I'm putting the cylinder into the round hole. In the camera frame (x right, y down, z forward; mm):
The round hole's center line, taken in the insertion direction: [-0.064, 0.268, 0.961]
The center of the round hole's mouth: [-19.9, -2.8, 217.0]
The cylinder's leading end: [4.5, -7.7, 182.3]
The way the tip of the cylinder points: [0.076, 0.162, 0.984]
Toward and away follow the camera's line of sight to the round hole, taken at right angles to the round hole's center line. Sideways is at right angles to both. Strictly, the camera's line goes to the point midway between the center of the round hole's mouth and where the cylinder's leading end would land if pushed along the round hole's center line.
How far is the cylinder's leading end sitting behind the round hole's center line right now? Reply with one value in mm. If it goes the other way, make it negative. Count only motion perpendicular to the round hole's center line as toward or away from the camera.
-2.9
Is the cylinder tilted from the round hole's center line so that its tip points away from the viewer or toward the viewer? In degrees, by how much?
7° away
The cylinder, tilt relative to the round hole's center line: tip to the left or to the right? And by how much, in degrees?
7° right
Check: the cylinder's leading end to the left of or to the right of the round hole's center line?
Right
